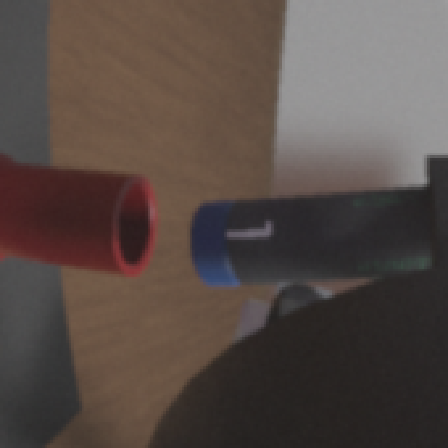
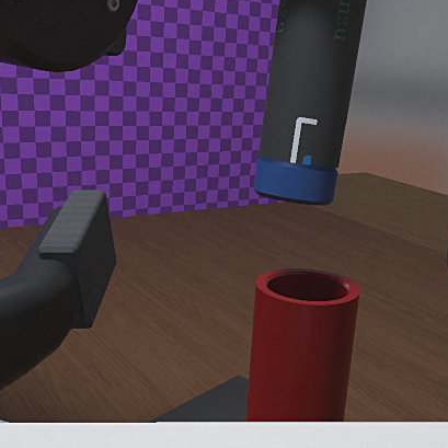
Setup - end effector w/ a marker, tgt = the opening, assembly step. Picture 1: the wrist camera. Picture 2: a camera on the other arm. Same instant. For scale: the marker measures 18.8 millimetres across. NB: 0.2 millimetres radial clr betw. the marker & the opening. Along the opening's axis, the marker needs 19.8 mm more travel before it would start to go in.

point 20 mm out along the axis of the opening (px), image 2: (315, 202)

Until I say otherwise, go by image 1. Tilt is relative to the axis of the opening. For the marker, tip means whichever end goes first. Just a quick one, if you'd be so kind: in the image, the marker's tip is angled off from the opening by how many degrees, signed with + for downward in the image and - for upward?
+7°

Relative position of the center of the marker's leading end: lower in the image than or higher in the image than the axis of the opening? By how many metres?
lower, 0.0025 m
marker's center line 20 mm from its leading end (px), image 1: (291, 239)
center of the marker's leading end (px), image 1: (204, 243)
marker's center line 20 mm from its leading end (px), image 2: (306, 111)
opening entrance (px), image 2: (307, 285)
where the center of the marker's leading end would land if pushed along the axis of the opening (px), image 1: (125, 234)
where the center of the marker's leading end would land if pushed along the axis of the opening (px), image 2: (285, 279)

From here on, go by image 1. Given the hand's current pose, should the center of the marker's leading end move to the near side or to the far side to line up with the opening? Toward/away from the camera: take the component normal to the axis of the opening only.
far side

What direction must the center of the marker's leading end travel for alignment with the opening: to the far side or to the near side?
far side

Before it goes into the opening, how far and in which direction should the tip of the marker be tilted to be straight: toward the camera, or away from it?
3° toward the camera
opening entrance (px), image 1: (136, 225)
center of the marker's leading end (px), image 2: (292, 198)

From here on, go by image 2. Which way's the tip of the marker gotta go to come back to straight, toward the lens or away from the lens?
Away

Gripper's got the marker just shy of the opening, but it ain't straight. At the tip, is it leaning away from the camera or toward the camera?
Toward

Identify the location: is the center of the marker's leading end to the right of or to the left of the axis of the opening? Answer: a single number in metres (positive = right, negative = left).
-0.0053

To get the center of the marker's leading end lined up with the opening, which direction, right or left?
right
